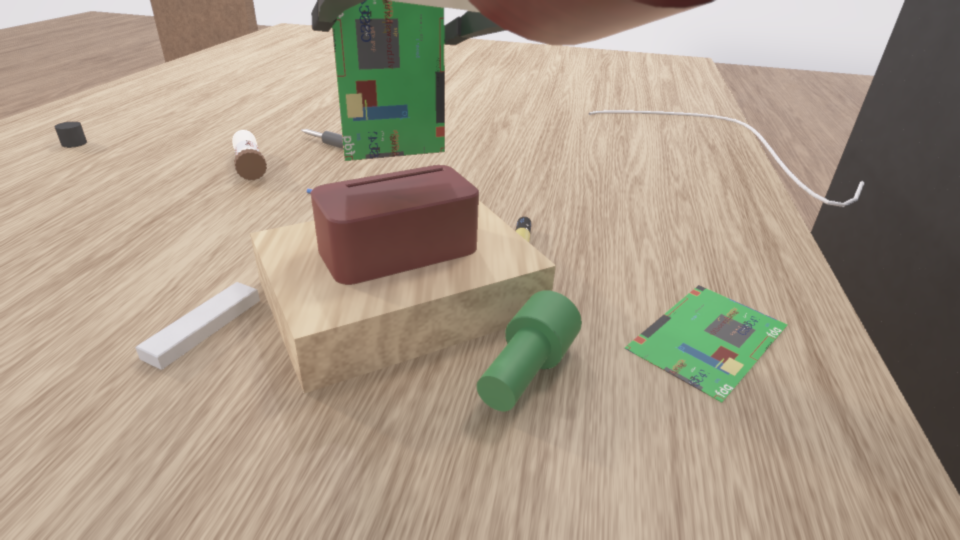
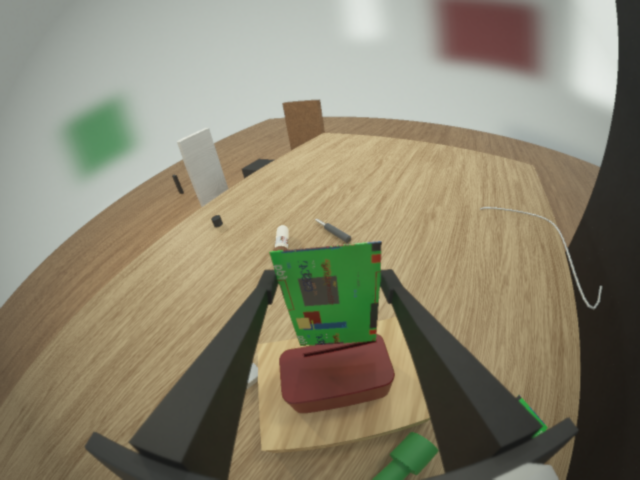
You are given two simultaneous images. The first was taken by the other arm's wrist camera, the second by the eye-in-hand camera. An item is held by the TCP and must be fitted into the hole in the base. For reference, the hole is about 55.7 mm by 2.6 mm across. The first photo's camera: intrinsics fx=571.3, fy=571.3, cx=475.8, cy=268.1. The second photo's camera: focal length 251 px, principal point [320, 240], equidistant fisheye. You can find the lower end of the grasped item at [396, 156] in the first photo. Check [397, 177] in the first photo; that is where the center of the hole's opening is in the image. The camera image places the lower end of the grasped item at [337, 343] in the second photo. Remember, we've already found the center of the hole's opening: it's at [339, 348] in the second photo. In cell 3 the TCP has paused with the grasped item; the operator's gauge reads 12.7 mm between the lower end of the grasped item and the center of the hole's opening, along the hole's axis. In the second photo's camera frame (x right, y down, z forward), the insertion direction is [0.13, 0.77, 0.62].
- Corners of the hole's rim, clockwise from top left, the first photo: [346, 185], [442, 168], [444, 169], [348, 186]
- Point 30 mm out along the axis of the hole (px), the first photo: [395, 123]
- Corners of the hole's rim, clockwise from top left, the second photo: [303, 353], [375, 338], [376, 341], [303, 356]
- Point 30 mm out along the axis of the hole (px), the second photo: [336, 328]
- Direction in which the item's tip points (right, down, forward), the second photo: [0.12, 0.81, 0.57]
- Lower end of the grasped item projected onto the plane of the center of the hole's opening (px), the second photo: [339, 351]
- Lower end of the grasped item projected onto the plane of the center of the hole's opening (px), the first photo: [397, 178]

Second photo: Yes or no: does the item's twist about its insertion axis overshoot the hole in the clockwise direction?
Yes

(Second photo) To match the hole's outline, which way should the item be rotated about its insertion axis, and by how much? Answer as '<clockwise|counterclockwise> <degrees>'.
counterclockwise 8

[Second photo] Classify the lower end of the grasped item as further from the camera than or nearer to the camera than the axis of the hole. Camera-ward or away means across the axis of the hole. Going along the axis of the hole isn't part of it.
Nearer

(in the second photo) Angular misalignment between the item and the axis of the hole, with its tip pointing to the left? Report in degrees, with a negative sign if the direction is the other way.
1

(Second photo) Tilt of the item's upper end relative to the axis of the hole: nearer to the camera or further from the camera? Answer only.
Further
